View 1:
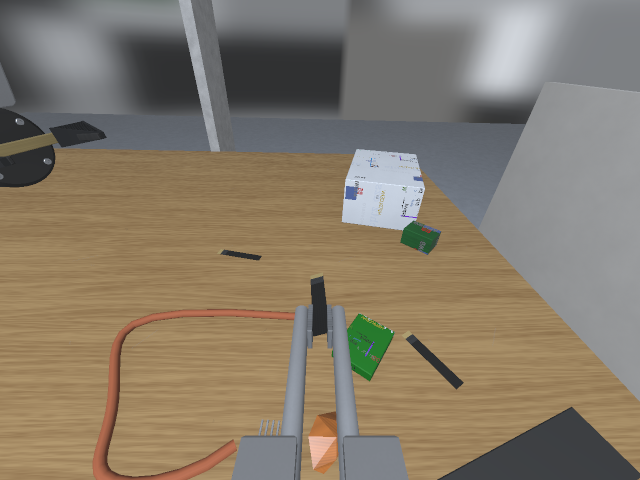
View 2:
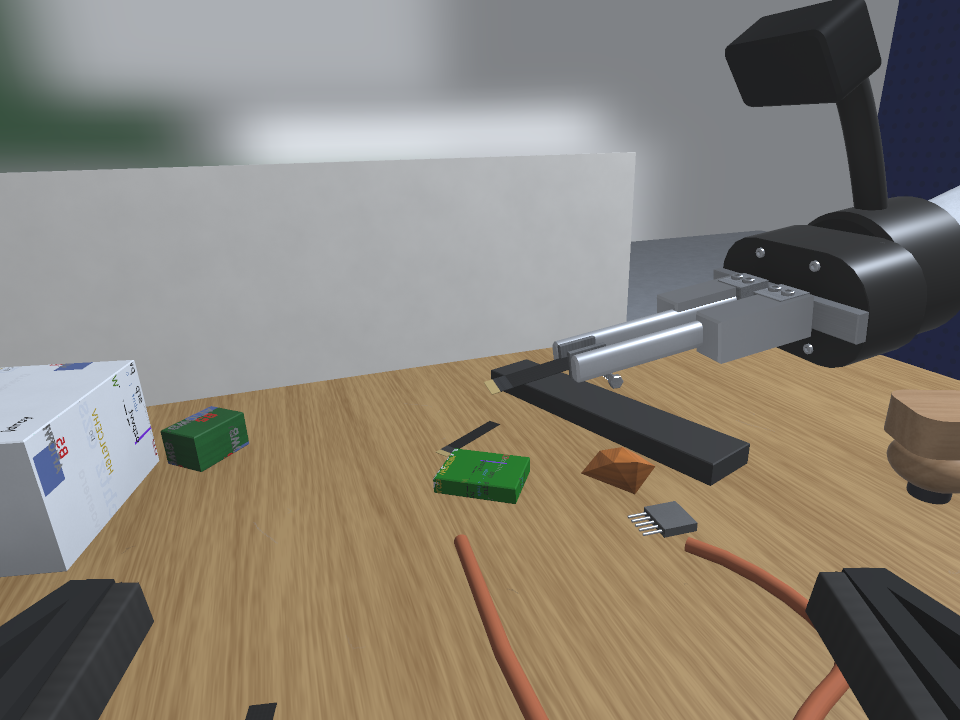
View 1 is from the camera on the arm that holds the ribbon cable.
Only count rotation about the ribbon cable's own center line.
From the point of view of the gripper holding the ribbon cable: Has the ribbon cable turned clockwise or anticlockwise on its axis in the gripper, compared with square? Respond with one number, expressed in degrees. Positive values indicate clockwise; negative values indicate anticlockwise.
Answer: -16
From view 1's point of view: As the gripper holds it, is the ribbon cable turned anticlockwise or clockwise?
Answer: anticlockwise
